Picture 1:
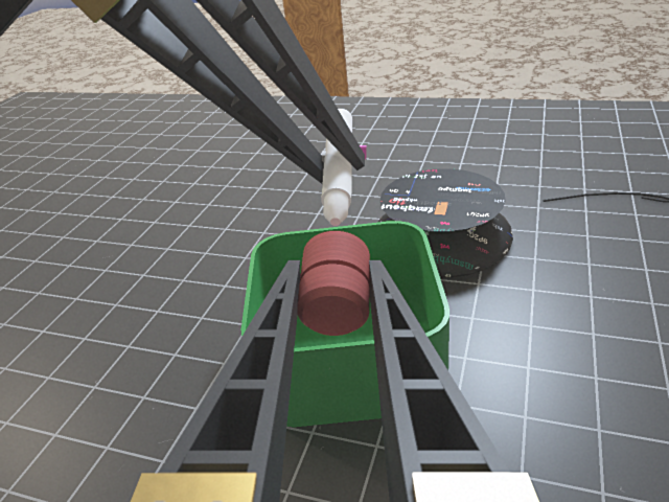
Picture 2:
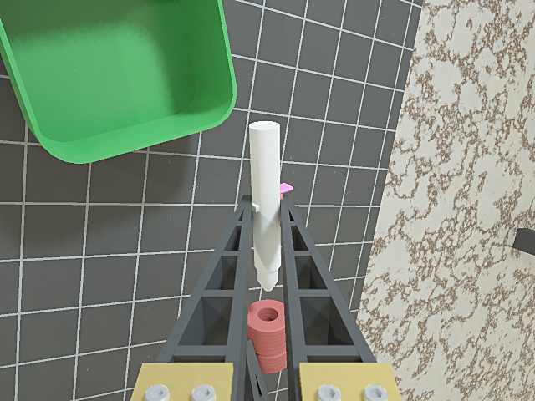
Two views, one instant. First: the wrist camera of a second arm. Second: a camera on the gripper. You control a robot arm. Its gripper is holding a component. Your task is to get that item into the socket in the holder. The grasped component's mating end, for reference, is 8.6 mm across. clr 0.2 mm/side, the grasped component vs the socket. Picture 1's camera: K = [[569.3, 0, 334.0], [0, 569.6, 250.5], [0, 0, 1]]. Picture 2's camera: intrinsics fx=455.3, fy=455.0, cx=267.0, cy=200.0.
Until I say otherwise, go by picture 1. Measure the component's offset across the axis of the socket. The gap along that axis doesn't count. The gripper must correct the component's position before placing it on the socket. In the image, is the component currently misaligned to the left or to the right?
To the left

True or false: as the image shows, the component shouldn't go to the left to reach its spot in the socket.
True

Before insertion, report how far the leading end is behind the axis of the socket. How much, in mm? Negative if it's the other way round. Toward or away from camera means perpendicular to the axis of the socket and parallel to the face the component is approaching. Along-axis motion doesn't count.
-1.3

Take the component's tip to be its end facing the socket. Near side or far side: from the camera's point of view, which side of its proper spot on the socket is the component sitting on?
Near side

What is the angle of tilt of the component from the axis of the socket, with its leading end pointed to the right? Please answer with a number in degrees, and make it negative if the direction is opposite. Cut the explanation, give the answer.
0.9
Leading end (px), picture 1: (335, 221)
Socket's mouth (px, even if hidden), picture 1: (336, 255)
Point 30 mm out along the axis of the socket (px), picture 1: (340, 198)
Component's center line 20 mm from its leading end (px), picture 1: (336, 187)
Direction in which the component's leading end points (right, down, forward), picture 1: [-0.03, 0.66, -0.75]
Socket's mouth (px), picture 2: (268, 314)
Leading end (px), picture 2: (268, 288)
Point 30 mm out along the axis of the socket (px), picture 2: (268, 255)
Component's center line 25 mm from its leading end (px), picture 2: (266, 236)
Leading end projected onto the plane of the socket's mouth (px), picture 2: (268, 317)
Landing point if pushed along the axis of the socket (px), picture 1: (333, 251)
